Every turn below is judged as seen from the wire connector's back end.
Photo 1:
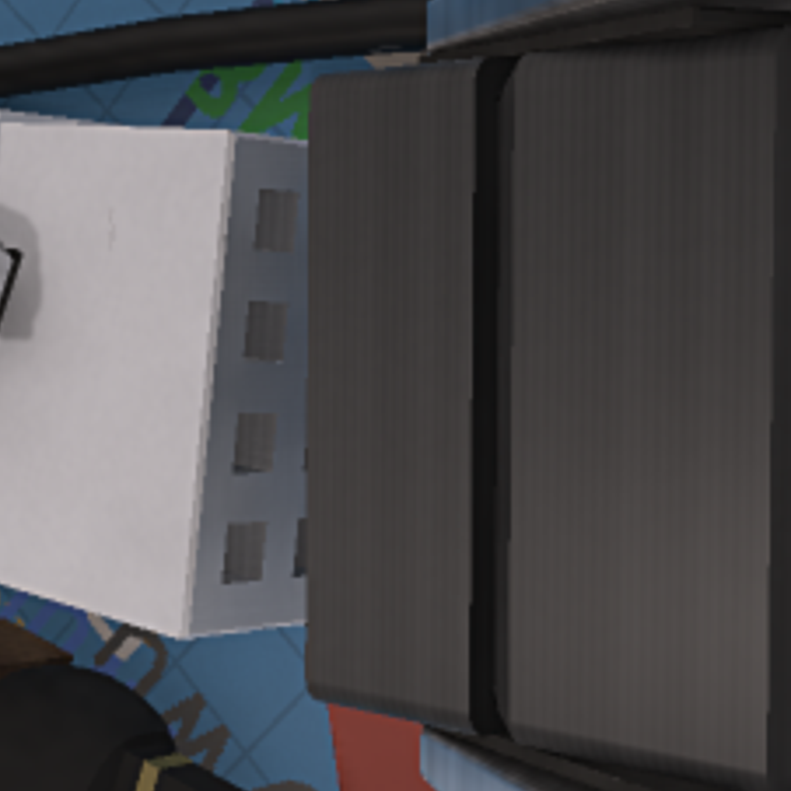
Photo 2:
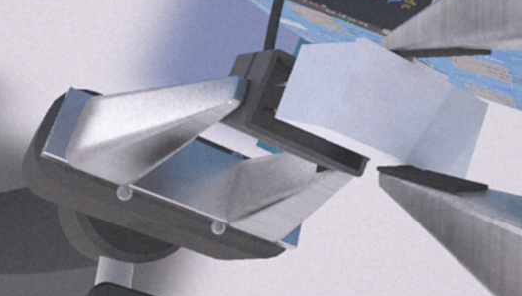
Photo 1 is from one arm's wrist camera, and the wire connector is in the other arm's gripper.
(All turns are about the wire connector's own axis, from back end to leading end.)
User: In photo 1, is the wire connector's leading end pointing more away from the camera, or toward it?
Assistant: toward
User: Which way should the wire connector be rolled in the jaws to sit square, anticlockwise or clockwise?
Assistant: anticlockwise
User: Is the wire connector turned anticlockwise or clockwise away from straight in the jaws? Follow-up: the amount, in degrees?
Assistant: clockwise, 21.1°
